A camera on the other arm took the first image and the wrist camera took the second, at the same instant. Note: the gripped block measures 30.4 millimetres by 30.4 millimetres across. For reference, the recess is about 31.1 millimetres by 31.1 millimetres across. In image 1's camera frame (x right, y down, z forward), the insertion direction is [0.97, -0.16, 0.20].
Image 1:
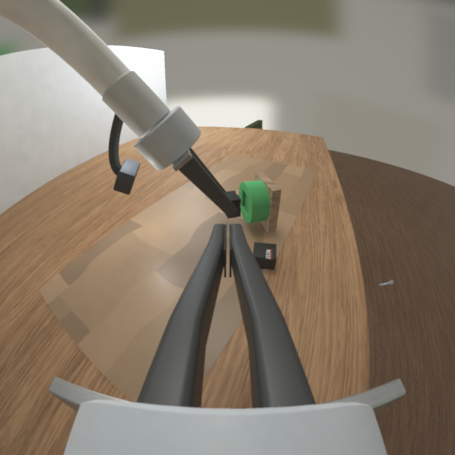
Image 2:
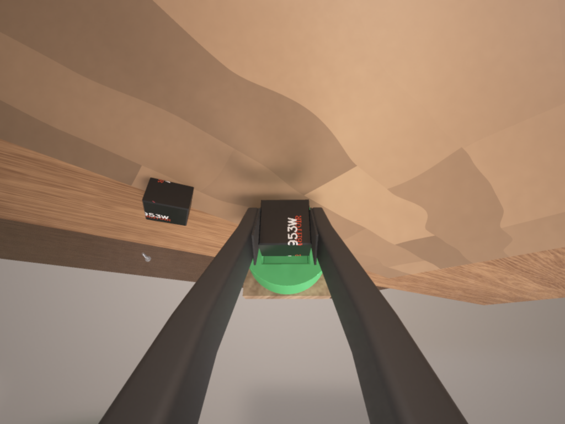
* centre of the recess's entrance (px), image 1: [244, 202]
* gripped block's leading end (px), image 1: [237, 203]
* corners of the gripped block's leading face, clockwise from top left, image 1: [235, 191], [241, 199], [240, 215], [235, 206]
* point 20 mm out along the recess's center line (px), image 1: [232, 204]
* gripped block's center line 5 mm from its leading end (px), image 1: [234, 203]
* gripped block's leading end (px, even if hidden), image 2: [285, 234]
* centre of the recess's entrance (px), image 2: [285, 241]
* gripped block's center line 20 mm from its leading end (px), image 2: [284, 221]
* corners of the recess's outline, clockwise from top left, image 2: [265, 222], [306, 221], [308, 262], [263, 262]
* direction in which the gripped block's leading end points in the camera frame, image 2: [0.02, 0.49, 0.87]
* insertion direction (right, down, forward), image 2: [0.01, 0.49, 0.87]
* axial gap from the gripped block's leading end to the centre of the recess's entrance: 11 mm
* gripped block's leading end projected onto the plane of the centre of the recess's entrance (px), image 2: [285, 241]
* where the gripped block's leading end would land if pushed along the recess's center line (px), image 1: [244, 202]
